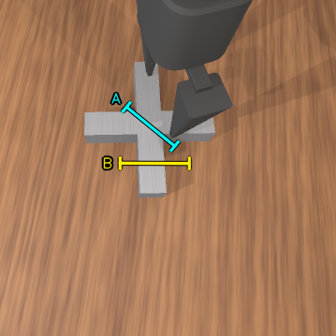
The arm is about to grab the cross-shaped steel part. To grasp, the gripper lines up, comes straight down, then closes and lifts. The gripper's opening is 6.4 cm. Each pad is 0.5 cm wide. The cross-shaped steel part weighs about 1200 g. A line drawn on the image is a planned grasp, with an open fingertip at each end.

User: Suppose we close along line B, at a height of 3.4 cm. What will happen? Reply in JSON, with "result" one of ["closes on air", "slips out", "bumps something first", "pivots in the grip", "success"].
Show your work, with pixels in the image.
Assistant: Open fingertips: (120, 163) and (189, 163)
Way in: clear.
Between the pads: nothing. They close 0.8 cm short of it.
Answer: {"result": "closes on air"}
